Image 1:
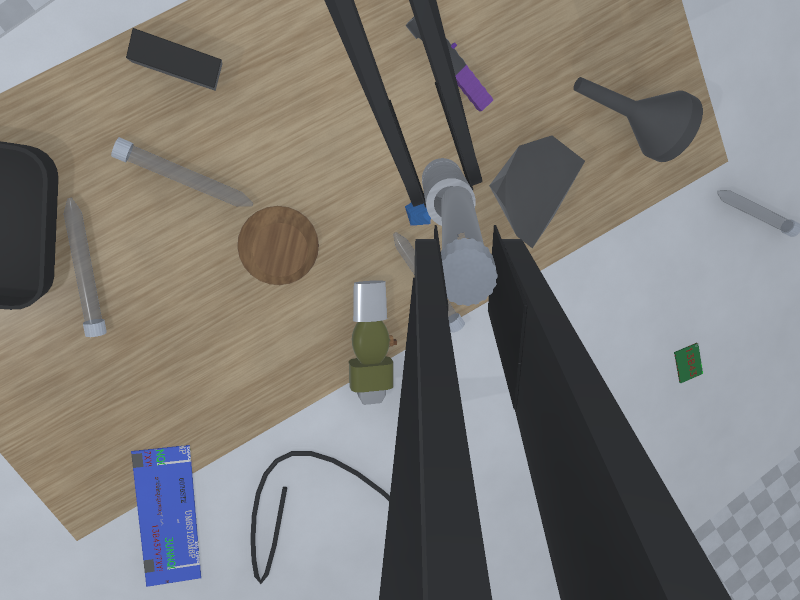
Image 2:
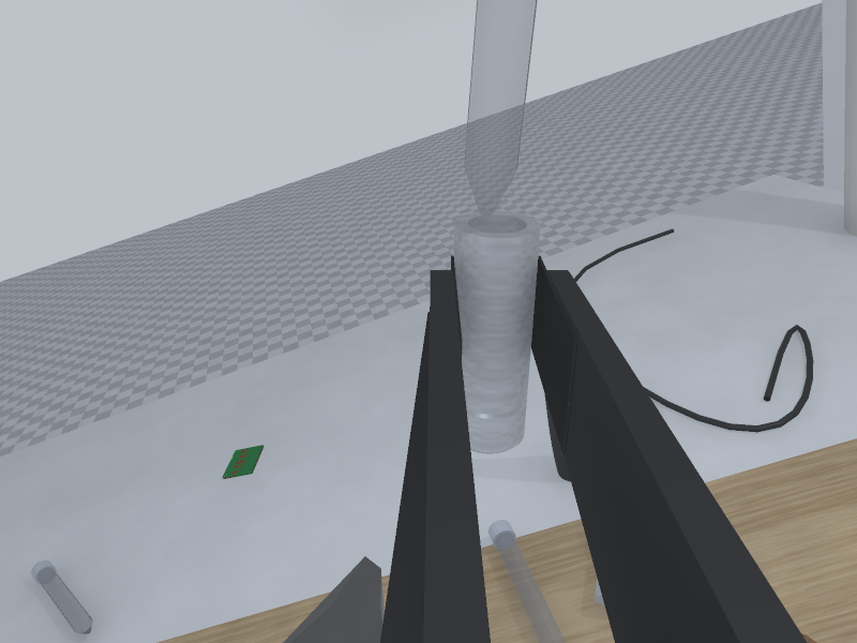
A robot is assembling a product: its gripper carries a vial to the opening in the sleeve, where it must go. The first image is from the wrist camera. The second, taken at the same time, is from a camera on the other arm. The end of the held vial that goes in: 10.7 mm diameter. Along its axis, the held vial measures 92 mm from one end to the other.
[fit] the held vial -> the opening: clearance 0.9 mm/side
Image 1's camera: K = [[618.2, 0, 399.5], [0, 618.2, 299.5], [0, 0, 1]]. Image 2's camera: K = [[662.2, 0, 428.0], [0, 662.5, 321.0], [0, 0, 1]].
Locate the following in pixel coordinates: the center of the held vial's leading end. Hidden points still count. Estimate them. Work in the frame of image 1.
[456, 196]
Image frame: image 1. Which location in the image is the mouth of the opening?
[450, 203]
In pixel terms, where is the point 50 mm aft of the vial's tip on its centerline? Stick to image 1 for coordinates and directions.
[460, 230]
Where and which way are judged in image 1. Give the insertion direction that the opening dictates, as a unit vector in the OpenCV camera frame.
[0.00, -0.35, 0.94]
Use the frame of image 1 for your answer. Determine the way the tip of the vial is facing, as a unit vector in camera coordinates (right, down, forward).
[0.06, -0.35, 0.93]
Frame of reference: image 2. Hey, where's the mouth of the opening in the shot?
[497, 223]
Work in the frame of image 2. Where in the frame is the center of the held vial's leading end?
[486, 213]
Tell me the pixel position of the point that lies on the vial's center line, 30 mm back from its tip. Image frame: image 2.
[501, 56]
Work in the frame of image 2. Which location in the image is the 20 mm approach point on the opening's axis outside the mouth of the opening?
[501, 125]
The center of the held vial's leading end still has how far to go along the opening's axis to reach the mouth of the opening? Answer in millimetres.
3.0 mm
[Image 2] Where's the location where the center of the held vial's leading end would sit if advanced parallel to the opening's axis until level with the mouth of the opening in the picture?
[485, 227]
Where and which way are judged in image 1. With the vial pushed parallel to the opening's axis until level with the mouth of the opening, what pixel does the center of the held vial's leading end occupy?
[455, 194]
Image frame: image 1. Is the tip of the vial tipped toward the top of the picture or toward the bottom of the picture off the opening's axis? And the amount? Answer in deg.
0°
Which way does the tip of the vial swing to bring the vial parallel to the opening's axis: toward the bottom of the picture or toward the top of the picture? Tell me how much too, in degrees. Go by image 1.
0°
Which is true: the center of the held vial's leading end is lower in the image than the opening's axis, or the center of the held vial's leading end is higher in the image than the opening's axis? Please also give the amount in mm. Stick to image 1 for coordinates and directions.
higher, 3.2 mm
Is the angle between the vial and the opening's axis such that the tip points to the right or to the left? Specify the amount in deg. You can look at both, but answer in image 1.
right, 3°
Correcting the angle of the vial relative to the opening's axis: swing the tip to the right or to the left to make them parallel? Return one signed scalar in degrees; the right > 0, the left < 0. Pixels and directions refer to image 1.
-3
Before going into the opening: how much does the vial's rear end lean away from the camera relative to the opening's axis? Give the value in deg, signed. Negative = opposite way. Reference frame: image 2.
-1
